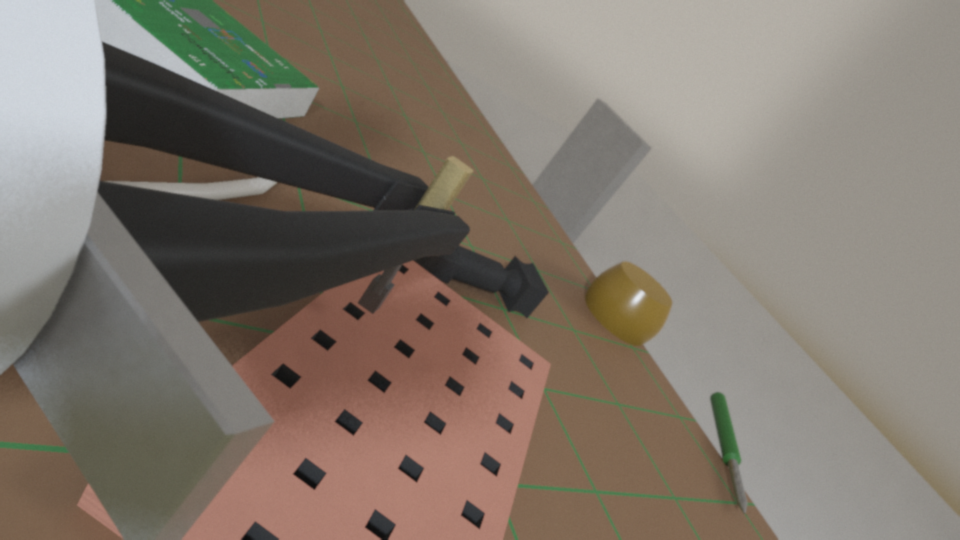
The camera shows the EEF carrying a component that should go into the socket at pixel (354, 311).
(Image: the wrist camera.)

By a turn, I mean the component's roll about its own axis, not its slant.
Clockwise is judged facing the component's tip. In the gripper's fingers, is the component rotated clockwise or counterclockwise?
Clockwise
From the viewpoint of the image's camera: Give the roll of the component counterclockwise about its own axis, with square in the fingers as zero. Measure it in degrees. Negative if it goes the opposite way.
19
